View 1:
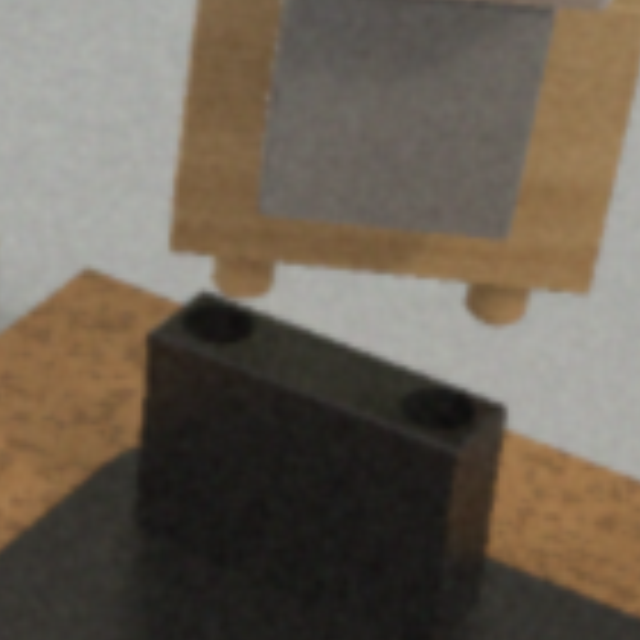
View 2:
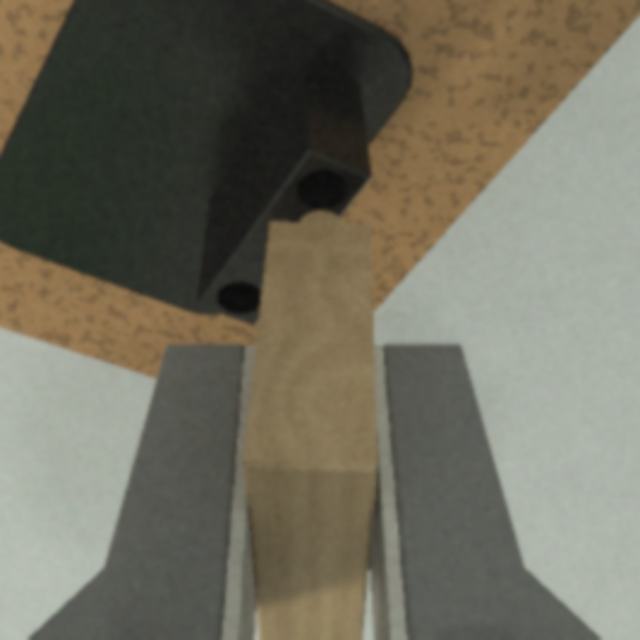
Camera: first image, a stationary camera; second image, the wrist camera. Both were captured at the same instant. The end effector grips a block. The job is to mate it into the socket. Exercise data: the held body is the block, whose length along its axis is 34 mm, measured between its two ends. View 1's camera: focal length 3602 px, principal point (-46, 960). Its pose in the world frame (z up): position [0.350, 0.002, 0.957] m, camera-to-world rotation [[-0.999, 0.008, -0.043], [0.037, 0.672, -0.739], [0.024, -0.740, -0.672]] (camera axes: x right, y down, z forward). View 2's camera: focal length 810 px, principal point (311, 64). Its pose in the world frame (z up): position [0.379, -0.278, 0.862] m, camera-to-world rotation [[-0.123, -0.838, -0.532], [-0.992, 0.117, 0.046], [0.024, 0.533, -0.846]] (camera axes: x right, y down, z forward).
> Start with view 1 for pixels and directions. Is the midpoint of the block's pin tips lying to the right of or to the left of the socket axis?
Right

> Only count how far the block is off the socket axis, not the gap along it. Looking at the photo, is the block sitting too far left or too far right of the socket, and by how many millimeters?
Too far right, 3.0 mm

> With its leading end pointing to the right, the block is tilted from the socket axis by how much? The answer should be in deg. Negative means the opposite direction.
-3

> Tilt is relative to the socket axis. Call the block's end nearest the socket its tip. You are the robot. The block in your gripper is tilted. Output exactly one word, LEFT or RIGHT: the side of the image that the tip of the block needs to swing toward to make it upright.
RIGHT

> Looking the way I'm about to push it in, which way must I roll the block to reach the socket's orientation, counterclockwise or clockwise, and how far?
Clockwise, 30°.

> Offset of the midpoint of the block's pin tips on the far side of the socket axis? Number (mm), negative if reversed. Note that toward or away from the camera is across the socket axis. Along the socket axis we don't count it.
5.6

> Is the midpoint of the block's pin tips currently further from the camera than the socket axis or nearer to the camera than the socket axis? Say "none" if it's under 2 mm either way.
Further

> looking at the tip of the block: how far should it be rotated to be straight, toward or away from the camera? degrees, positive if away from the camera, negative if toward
-4°

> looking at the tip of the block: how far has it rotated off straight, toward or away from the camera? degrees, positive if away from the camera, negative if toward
+4°
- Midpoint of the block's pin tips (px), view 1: (367, 298)
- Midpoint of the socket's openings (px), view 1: (326, 366)
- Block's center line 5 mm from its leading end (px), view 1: (376, 251)
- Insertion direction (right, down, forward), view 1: [-0.02, 0.74, 0.67]
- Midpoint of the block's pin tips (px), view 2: (321, 285)
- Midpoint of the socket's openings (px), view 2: (279, 246)
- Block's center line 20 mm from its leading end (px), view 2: (315, 429)
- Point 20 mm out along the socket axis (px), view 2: (277, 377)
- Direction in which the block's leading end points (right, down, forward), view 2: [0.04, -0.57, 0.82]
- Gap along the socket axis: 3.8 mm
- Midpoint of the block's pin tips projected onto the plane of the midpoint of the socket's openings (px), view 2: (320, 263)
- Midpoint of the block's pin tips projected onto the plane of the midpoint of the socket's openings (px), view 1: (363, 335)

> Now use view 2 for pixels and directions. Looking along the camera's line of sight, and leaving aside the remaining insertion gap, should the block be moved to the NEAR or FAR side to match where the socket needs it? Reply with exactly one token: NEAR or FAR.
NEAR

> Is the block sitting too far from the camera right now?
Yes

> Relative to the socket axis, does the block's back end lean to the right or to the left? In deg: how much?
4° left

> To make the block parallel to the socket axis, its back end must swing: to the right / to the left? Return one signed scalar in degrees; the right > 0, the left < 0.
4
